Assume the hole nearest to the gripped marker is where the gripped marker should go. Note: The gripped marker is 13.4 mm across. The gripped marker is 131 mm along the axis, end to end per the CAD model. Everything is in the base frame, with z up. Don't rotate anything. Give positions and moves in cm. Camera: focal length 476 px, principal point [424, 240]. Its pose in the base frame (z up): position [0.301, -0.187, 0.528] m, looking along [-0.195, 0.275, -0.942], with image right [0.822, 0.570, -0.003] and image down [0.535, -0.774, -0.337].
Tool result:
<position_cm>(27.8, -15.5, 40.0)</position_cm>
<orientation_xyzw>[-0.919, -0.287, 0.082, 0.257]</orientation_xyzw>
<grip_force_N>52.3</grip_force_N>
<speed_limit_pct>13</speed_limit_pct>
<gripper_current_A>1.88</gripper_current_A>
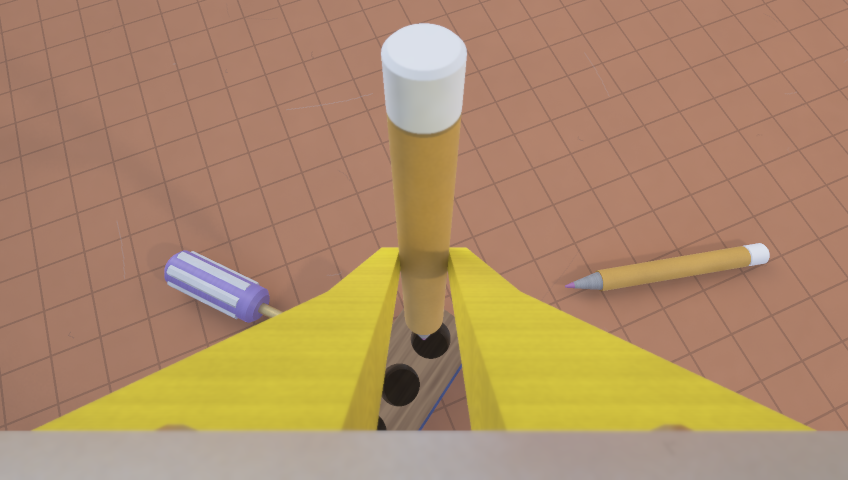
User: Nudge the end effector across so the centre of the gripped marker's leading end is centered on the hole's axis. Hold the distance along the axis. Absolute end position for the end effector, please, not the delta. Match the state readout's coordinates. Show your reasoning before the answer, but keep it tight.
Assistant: Now at (27.8, -15.5, 40.0)
Move by (-0.1, 0.7, 0.0)
x: 27.8 - 0.1 = 27.7
y: -15.5 + 0.7 = -14.8
z: 40.0 + 0.0 = 40.0
=> (27.7, -14.8, 40.0)
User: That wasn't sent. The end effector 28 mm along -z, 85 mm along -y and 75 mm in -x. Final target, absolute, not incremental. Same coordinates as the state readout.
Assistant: (20.3, -24.0, 37.2)
